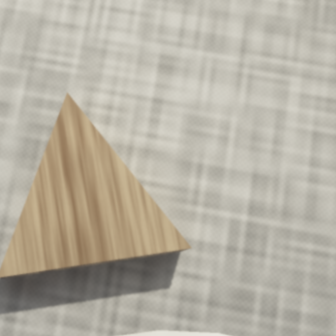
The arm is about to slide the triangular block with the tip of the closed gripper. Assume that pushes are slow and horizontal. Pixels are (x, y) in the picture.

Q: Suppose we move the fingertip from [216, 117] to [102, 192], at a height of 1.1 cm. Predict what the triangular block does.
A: It slides along with almost no turn.
